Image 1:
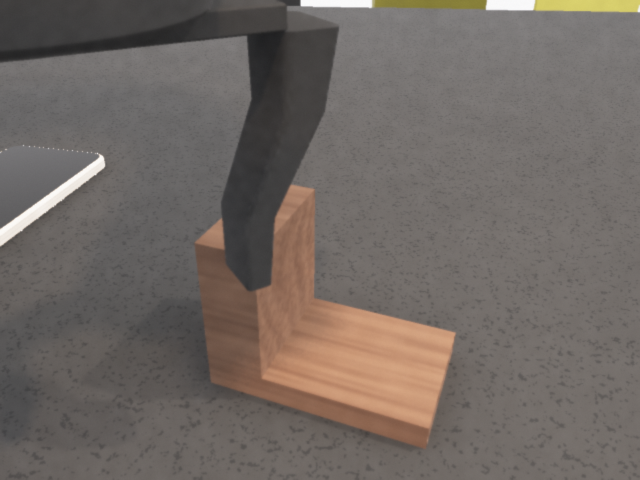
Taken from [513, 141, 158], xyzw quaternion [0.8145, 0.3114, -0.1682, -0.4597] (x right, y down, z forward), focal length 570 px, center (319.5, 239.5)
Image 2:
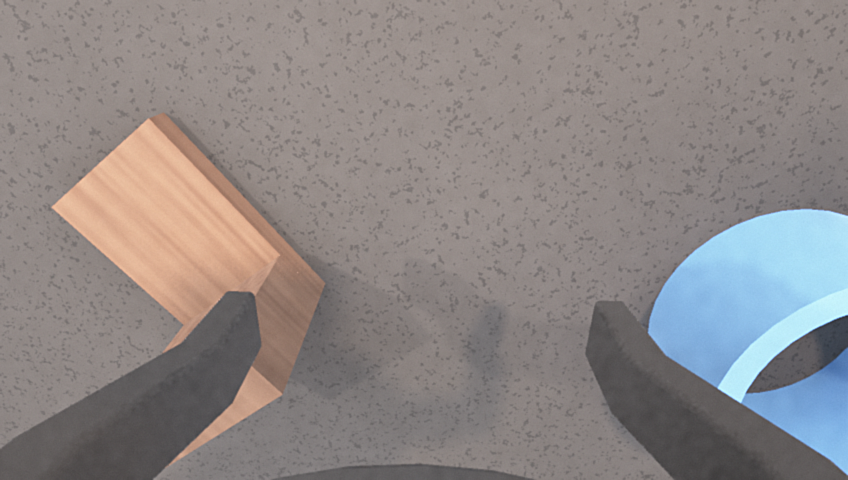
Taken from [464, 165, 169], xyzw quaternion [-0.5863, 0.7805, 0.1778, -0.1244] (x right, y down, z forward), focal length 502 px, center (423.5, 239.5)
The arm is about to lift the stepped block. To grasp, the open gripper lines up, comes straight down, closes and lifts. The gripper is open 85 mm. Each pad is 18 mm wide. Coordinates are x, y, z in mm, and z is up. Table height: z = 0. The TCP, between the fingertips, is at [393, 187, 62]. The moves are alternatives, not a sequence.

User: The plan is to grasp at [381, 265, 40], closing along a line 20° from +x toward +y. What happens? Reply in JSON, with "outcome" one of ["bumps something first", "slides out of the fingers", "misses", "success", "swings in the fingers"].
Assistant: {"outcome": "success"}

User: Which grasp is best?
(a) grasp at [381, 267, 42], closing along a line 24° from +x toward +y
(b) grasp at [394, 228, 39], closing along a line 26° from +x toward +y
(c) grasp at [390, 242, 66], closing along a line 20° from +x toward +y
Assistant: (a)

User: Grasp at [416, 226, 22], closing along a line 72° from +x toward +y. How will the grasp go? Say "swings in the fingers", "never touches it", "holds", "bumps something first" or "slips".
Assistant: never touches it

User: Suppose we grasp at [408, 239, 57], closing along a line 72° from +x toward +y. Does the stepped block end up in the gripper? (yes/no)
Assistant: no

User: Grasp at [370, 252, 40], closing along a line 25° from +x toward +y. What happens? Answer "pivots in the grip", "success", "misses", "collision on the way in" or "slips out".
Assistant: success

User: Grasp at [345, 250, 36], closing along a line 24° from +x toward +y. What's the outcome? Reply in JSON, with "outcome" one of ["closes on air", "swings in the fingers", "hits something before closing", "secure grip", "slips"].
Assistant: {"outcome": "hits something before closing"}

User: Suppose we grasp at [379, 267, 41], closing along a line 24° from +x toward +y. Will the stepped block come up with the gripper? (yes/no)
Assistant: yes

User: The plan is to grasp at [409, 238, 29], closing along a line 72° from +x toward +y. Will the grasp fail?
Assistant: Yes
